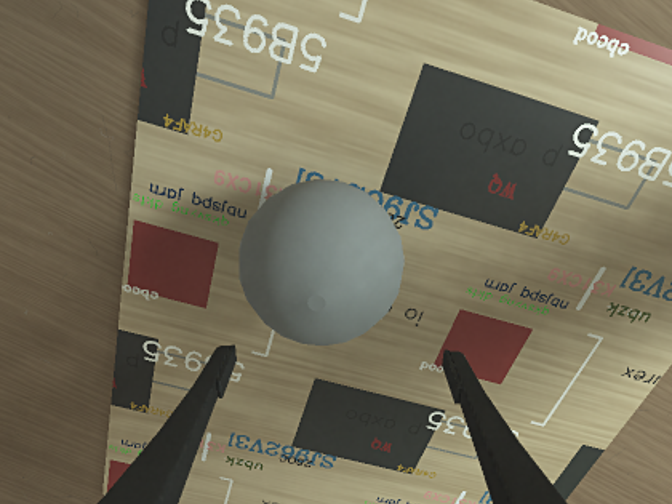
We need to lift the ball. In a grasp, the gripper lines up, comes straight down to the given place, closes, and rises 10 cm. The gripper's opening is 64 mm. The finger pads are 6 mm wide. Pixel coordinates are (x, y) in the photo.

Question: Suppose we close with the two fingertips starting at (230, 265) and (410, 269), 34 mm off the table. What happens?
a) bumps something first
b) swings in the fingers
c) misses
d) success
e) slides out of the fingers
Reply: d
